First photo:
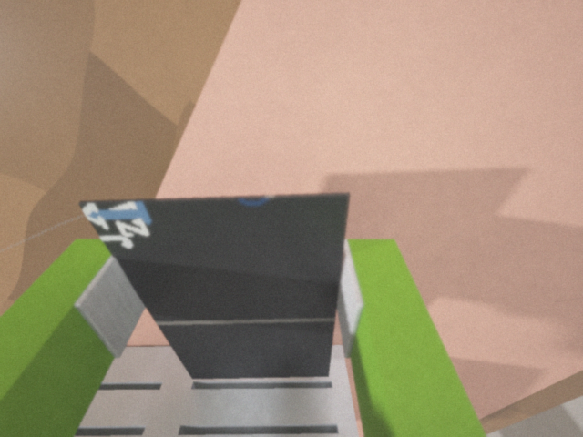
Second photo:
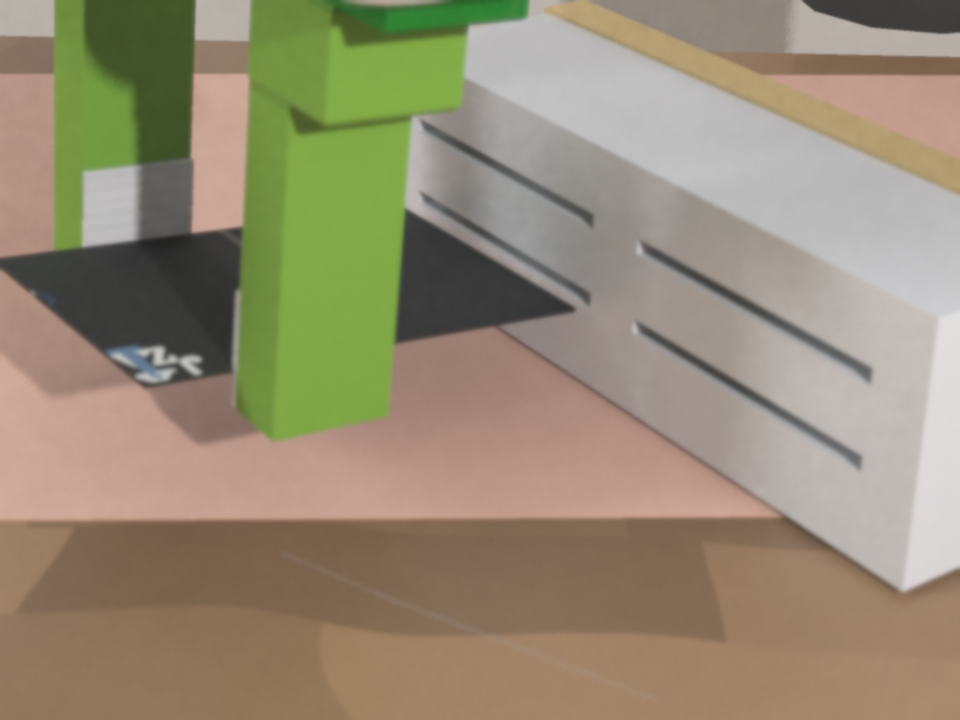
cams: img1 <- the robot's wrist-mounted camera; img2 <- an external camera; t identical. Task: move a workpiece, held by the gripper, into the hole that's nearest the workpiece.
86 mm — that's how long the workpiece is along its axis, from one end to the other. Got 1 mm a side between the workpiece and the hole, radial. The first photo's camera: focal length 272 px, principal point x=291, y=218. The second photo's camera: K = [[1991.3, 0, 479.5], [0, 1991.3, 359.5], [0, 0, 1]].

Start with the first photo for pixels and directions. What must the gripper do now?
Tilt the workpiece's rear end 3.6° right and 7.0° away from the camera, pivoting on its tip. Shift the workpiece 1.1 mm towards the camera. Then slide it straight in.
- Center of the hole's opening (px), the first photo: x=262, y=384
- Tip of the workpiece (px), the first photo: x=260, y=377
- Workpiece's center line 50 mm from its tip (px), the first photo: x=240, y=303
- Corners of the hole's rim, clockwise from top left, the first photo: x=193, y=381, x=331, y=380, x=332, y=388, x=191, y=389
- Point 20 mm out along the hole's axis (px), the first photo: x=259, y=354
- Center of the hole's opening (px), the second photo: x=499, y=245
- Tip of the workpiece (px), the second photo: x=485, y=256
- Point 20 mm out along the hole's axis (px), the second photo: x=410, y=270
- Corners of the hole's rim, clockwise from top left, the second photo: x=418, y=189, x=590, y=292, x=590, y=307, x=418, y=203
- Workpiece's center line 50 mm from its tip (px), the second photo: x=255, y=291
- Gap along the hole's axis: 3.7 mm
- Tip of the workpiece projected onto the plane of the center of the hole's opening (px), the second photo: x=501, y=251
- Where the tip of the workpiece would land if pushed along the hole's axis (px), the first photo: x=260, y=382
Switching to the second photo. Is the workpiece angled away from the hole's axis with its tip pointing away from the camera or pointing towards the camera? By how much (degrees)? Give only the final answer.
Away, 5.6°
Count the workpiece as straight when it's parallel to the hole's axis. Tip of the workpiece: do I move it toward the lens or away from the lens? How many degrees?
Toward the lens, 5.6°
